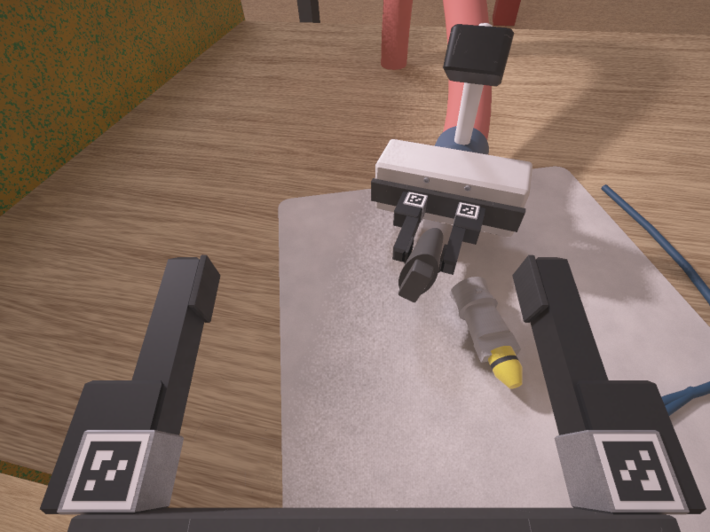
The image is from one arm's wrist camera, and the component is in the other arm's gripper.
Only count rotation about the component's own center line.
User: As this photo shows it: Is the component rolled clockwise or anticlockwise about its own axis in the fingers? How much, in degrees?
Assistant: 15° clockwise
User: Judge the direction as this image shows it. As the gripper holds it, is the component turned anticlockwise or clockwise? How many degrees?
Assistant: 15° clockwise
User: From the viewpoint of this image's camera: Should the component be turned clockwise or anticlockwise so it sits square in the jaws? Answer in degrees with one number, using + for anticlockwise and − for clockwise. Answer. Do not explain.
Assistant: 15
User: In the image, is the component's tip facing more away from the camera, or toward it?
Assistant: toward
